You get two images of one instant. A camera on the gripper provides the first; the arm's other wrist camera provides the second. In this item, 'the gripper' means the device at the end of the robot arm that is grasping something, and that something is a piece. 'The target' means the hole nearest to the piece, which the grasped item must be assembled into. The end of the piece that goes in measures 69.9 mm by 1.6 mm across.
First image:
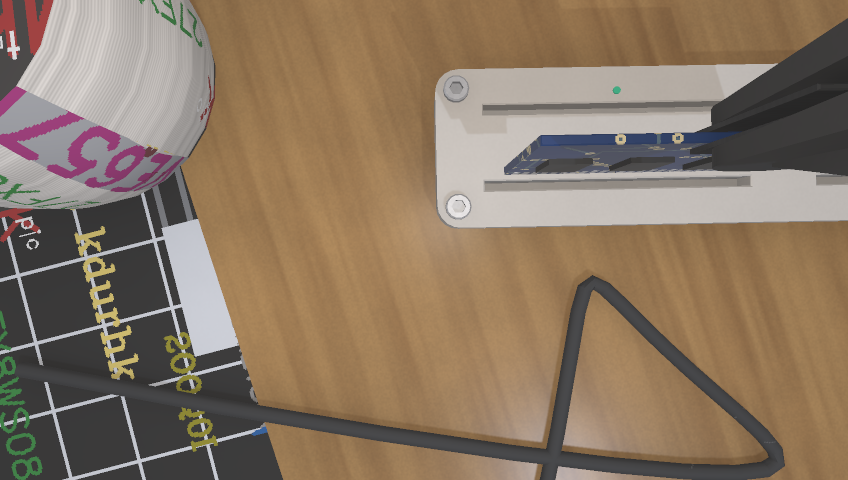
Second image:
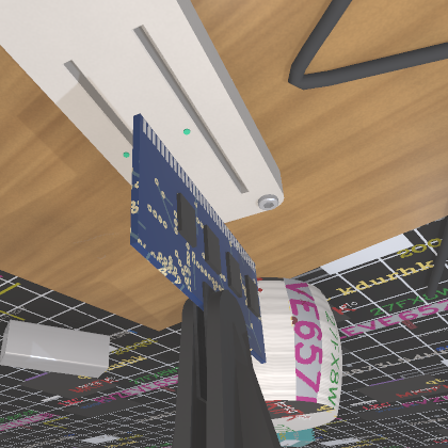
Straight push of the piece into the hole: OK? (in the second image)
Yes. It's lined up and straight, so push it straight in.
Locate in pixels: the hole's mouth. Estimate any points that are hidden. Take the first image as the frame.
[618, 183]
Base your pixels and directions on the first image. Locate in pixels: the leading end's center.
[669, 168]
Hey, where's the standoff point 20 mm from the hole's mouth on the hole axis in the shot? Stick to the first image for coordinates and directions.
[654, 172]
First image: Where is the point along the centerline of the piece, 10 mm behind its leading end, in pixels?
[696, 160]
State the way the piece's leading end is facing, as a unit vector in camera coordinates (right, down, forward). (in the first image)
[-0.01, 0.00, 1.00]
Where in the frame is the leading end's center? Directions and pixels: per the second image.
[205, 203]
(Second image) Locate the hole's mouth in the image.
[201, 125]
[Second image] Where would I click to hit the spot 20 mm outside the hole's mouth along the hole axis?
[204, 181]
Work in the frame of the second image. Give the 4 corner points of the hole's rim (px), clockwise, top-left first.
[134, 32], [143, 27], [248, 191], [240, 193]
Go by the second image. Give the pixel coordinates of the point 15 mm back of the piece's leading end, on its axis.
[209, 253]
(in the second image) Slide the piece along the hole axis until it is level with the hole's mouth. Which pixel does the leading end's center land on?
[201, 125]
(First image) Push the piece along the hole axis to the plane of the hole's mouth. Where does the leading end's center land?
[618, 183]
